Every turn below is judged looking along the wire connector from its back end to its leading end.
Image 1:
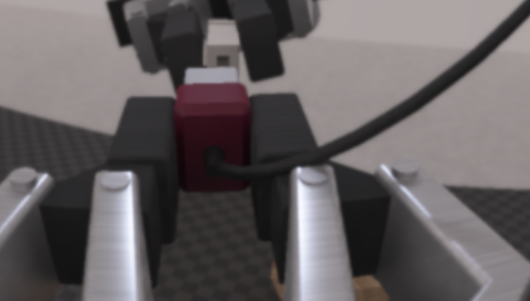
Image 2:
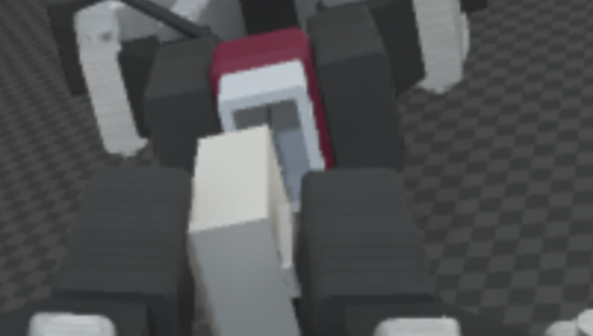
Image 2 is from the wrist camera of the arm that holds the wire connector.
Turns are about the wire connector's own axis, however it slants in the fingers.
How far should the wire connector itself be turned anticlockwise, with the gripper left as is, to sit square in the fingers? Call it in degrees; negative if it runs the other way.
-14.4
